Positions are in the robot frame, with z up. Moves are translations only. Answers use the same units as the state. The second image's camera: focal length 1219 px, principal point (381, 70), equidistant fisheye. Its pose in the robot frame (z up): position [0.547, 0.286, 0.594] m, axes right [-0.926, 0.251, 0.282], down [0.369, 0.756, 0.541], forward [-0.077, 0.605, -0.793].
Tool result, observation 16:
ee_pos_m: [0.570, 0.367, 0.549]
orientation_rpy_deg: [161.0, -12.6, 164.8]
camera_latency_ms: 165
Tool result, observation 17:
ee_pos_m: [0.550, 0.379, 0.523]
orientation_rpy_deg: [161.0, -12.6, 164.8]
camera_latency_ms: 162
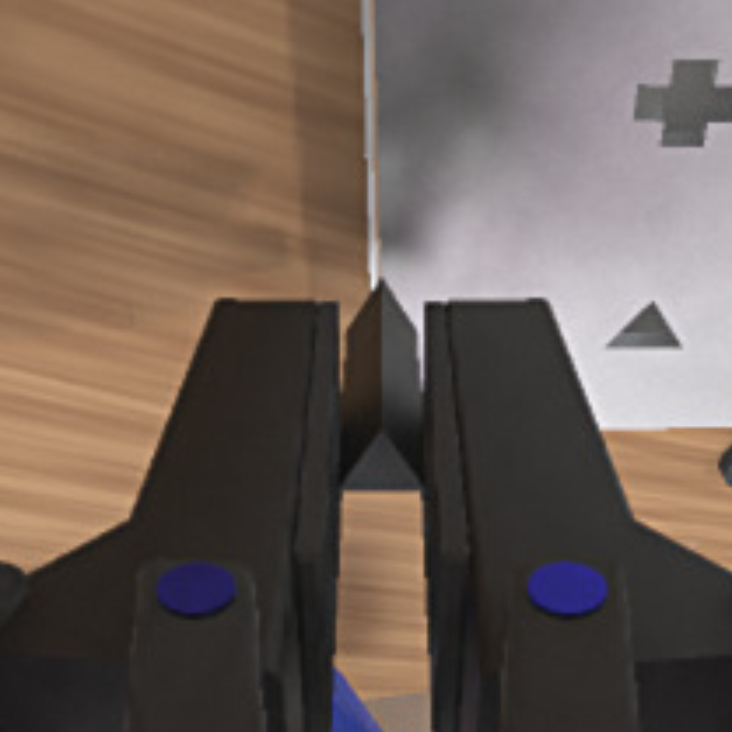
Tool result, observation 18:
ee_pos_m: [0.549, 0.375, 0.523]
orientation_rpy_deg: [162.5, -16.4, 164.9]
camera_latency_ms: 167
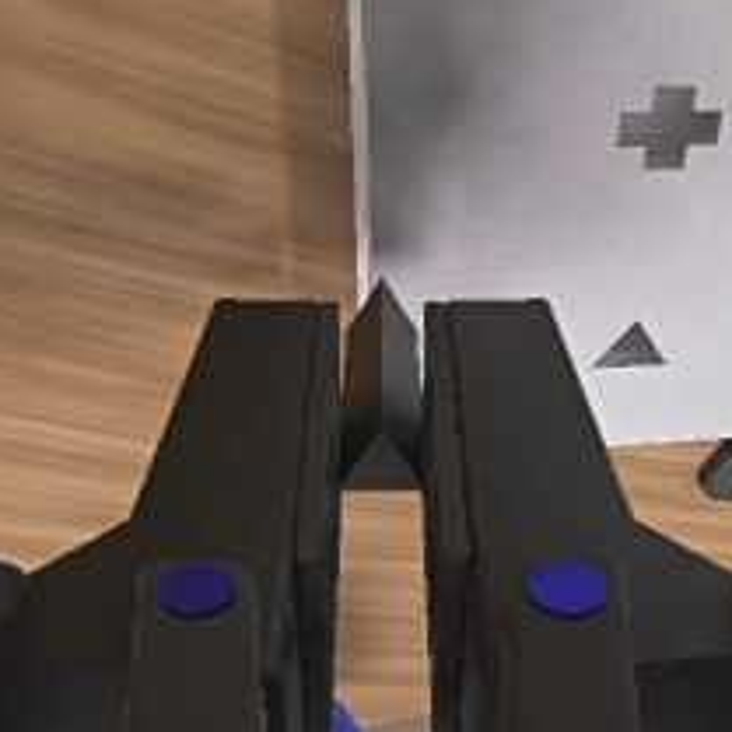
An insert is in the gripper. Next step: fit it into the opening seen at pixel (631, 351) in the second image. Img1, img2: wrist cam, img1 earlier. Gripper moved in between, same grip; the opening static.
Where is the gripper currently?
[0.549, 0.375, 0.523]
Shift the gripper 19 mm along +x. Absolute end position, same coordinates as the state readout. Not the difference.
[0.568, 0.375, 0.523]
